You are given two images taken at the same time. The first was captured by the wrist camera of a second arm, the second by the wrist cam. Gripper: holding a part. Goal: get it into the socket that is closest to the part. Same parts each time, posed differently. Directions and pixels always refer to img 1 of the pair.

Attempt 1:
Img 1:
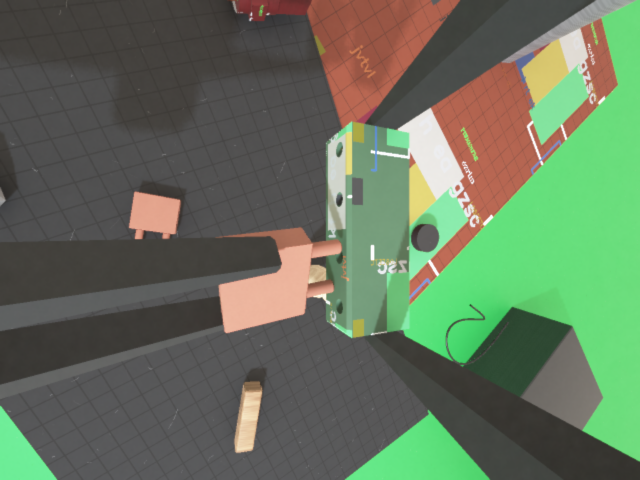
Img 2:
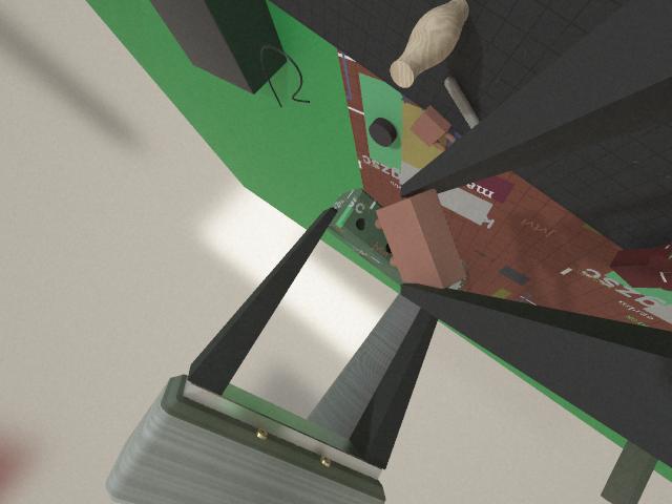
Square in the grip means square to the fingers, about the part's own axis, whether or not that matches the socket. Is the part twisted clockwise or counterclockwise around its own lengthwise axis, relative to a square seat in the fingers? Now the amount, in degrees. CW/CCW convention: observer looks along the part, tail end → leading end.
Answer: 22.6 degrees counterclockwise
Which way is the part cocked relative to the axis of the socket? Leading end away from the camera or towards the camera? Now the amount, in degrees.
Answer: 1.3 degrees towards
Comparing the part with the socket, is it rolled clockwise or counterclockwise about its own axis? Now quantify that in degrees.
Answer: 32.6 degrees clockwise
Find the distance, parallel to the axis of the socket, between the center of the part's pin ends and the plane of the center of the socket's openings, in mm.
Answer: 1 mm

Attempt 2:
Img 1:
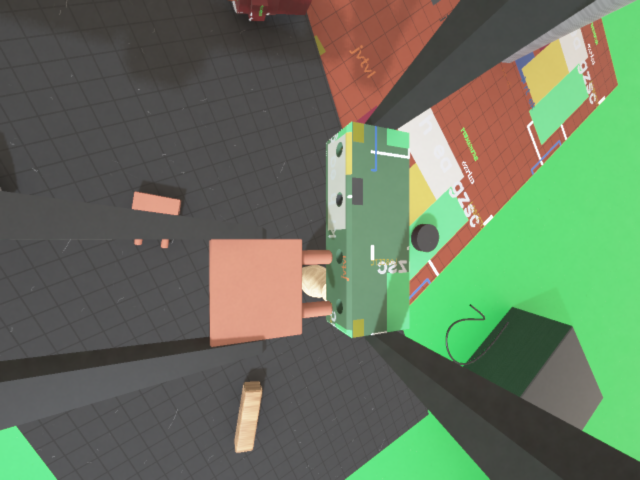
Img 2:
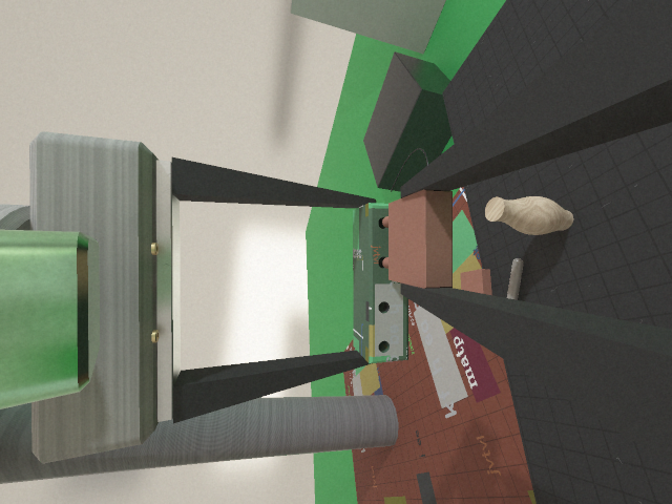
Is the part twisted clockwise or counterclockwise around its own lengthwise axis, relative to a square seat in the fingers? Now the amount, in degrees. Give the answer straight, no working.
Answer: 0.0 degrees
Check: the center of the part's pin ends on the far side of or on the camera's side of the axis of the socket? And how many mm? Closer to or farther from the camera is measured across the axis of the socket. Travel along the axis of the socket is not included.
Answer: 0 mm
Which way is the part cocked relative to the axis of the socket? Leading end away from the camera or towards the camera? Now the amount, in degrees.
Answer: 0.0 degrees
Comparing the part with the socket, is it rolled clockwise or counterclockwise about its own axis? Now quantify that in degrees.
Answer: 0.0 degrees
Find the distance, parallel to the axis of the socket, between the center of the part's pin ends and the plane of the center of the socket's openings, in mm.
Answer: 4 mm

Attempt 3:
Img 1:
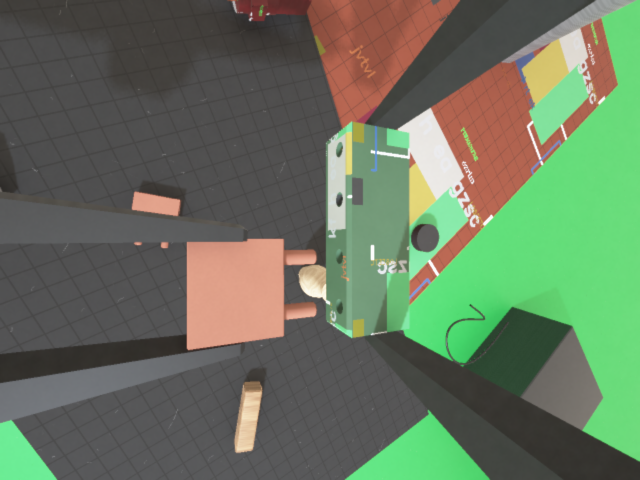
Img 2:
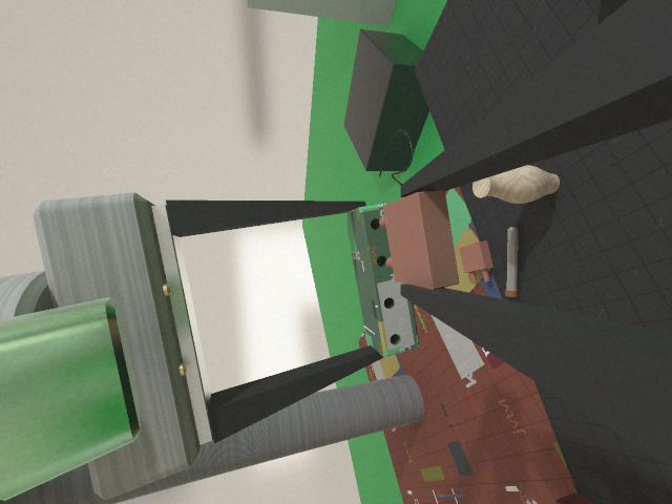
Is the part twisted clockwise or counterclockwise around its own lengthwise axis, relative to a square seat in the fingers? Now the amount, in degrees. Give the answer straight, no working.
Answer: 10.0 degrees counterclockwise
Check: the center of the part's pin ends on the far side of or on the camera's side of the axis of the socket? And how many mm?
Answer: 0 mm
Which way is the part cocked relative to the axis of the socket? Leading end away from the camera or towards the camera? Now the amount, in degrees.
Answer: 0.1 degrees away
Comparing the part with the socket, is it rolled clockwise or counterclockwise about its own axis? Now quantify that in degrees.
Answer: 0.0 degrees
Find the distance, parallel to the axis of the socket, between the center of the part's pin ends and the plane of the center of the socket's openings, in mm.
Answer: 10 mm

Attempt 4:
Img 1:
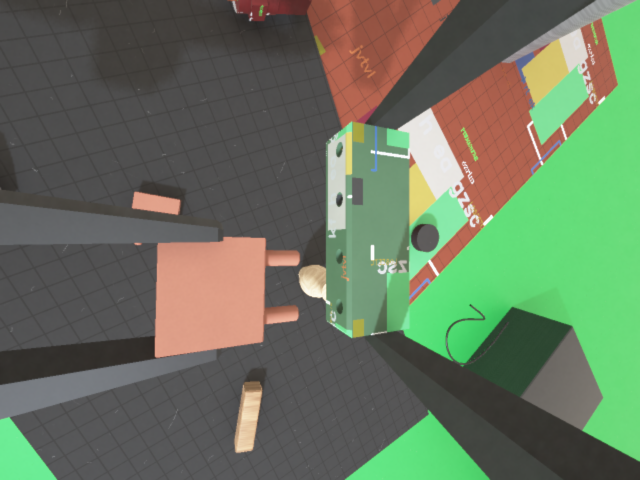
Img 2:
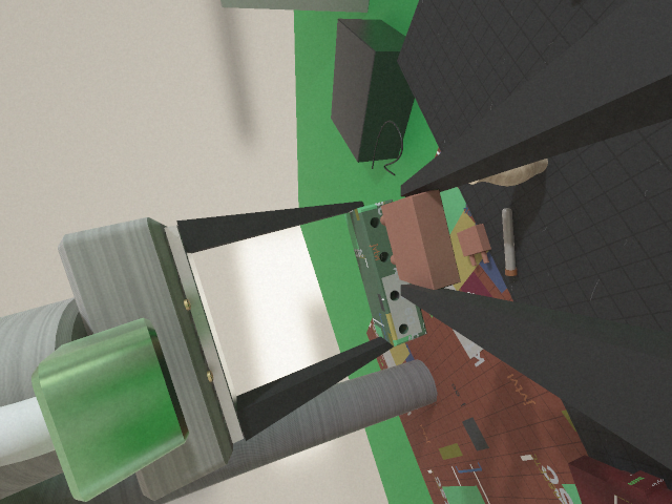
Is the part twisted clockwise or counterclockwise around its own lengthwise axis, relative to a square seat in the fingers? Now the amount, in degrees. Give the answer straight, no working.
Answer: 15.7 degrees counterclockwise
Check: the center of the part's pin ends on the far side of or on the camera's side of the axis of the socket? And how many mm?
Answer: 2 mm to the camera's side
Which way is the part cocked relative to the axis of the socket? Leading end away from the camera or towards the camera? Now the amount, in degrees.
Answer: 4.1 degrees away
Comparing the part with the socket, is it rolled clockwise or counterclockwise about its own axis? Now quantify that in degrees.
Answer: 0.0 degrees
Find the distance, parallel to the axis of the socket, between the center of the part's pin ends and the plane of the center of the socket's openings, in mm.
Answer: 18 mm

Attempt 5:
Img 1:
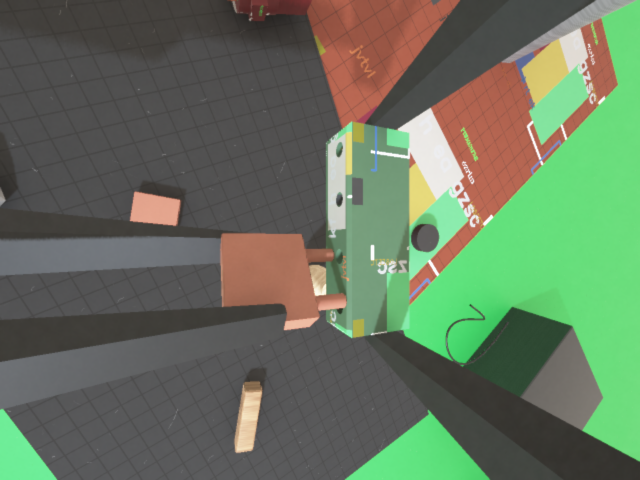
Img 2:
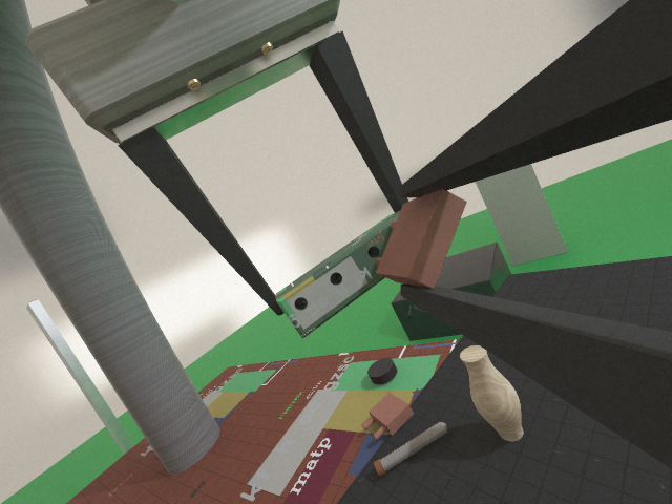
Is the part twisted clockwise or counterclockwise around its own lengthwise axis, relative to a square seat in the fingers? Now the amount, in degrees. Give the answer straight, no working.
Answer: 23.7 degrees clockwise
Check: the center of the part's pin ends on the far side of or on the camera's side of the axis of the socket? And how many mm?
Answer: 1 mm to the far side
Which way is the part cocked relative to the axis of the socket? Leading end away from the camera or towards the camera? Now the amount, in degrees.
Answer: 0.0 degrees
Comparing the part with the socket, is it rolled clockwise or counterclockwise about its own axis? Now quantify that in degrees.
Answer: 32.6 degrees counterclockwise
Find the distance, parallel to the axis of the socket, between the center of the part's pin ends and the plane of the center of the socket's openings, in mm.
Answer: 0 mm
